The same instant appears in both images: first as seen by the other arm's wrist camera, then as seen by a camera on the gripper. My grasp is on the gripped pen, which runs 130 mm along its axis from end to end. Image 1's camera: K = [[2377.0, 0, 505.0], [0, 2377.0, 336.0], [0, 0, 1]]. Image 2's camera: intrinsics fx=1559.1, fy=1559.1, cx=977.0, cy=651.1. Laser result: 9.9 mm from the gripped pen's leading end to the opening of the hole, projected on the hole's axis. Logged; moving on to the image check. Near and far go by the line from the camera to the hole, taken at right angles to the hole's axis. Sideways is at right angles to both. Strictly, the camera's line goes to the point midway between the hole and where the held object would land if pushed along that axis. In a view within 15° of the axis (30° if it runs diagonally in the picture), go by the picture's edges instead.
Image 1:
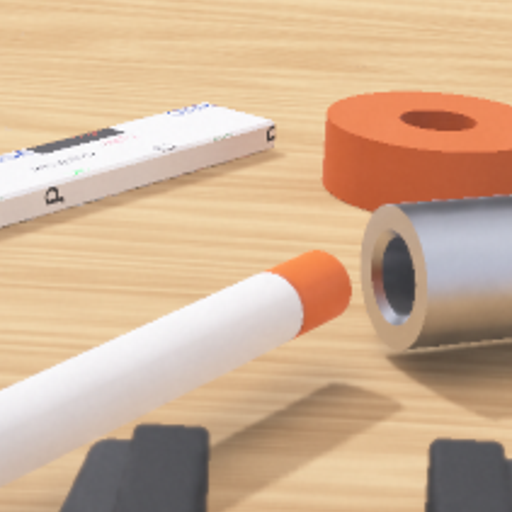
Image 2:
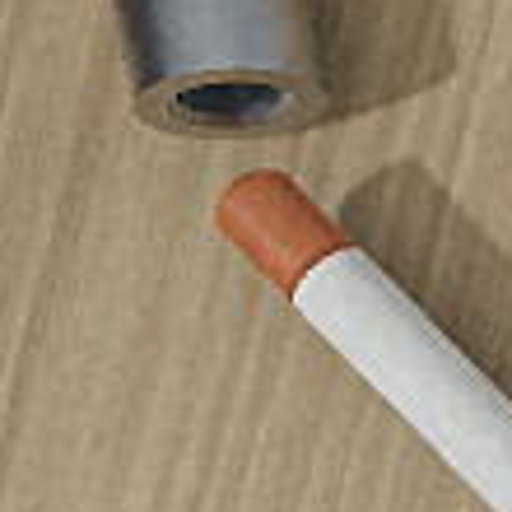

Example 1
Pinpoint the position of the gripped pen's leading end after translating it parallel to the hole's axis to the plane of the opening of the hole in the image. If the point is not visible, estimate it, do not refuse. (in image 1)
[391, 276]
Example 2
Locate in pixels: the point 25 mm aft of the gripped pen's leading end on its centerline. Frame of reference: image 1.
[218, 334]
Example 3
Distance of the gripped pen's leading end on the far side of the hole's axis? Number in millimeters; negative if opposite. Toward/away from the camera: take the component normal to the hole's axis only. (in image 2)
0.3
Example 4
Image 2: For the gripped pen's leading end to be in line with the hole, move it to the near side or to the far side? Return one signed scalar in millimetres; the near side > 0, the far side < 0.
0.3
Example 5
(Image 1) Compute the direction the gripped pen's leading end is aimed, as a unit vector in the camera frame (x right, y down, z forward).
[0.46, -0.27, 0.84]
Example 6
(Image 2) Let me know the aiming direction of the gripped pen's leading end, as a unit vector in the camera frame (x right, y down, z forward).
[-0.70, -0.72, -0.02]
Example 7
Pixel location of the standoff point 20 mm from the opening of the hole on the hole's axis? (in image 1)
[257, 290]
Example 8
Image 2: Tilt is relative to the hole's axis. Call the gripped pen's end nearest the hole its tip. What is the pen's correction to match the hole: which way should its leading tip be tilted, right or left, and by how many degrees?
Right, 30.5 degrees
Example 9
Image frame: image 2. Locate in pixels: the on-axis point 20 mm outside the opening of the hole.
[269, 283]
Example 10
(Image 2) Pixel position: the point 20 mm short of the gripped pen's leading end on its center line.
[373, 324]
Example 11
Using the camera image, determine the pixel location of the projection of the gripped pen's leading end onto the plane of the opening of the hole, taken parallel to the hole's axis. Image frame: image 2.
[227, 107]
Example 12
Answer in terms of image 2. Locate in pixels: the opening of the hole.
[232, 105]
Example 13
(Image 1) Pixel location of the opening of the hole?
[393, 277]
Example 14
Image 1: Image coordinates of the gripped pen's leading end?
[324, 283]
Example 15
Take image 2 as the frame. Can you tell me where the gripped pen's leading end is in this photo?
[246, 194]
